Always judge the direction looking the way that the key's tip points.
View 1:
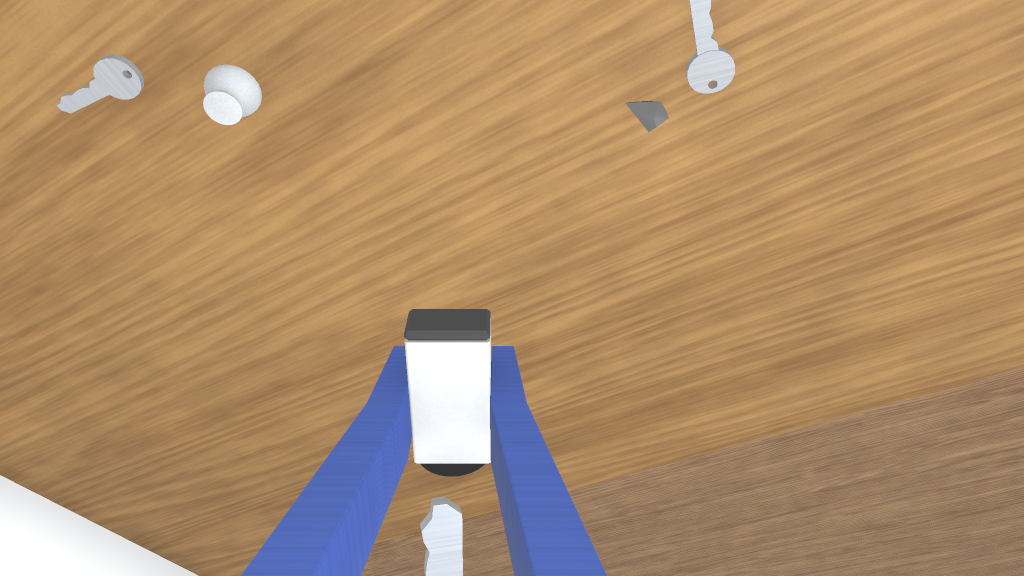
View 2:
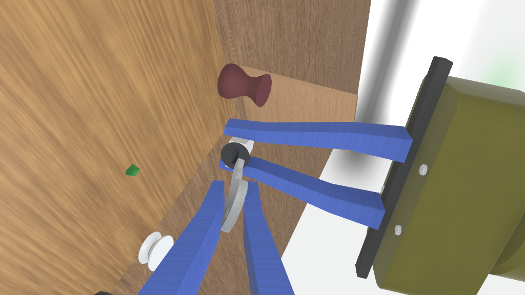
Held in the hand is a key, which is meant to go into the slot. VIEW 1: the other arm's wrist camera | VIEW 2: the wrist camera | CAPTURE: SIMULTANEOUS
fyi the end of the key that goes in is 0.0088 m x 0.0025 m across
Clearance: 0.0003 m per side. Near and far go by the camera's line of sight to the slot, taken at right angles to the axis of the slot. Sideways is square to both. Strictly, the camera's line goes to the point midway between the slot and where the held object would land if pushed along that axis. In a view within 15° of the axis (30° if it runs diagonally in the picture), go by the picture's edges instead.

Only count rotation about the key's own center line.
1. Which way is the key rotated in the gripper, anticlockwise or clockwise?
clockwise

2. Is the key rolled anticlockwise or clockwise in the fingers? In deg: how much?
23° clockwise

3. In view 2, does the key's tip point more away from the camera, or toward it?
away
